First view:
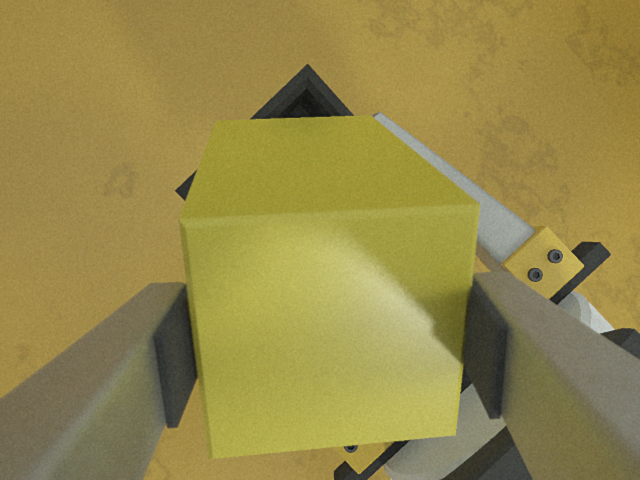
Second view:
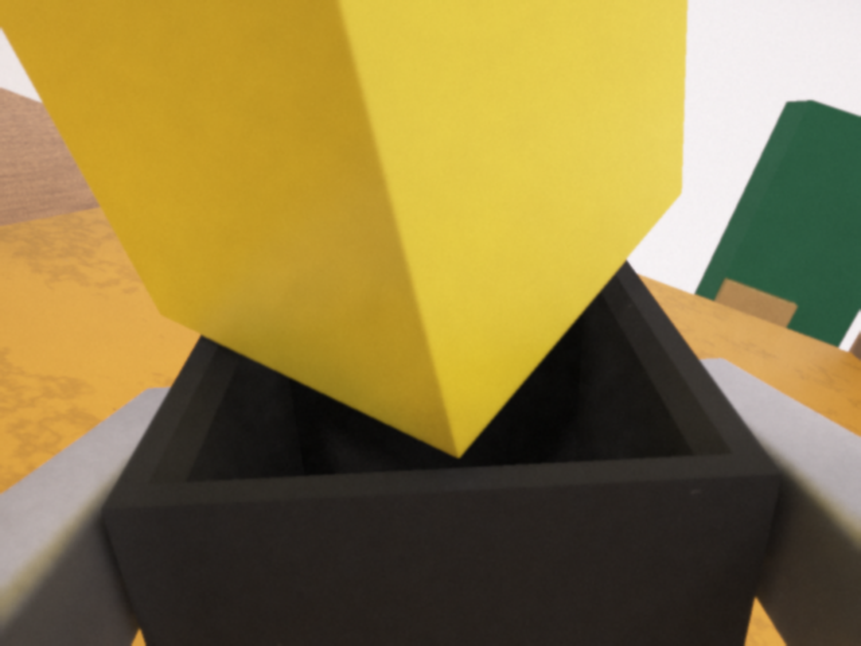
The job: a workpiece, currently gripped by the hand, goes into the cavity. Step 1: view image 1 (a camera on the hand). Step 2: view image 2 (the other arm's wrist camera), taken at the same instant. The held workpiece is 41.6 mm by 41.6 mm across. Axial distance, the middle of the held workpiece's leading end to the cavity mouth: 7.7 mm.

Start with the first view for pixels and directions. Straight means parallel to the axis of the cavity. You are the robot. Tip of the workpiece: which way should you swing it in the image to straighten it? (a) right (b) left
a
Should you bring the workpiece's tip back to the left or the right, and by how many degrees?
The right, 2°
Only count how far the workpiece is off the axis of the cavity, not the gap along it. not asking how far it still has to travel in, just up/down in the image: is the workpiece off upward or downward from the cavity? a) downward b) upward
b
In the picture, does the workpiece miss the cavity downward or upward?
It misses upward in the picture.
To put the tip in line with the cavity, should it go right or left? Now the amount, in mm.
2.4 mm right
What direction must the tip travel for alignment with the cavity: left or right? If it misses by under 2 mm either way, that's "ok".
Right
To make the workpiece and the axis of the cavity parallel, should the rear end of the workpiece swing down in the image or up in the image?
Up
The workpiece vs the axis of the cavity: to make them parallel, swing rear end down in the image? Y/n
No
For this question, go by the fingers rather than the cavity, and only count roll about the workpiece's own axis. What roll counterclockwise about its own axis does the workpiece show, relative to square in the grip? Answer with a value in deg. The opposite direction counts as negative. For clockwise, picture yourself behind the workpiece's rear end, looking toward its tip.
-1
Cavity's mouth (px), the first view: (303, 194)
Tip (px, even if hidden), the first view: (296, 191)
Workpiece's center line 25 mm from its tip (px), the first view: (304, 222)
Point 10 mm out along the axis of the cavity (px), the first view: (305, 196)
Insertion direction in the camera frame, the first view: [-0.08, -0.13, 0.99]
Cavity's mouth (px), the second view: (432, 333)
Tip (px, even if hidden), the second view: (420, 261)
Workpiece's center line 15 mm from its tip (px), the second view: (389, 136)
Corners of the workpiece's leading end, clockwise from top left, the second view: (175, 318), (399, 154), (669, 203), (458, 452)
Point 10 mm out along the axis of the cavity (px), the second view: (428, 250)
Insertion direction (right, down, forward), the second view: [0.05, 0.89, 0.45]
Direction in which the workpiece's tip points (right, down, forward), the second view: [0.19, 0.76, 0.62]
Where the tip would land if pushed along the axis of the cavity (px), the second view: (424, 323)
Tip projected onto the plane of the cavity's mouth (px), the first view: (295, 190)
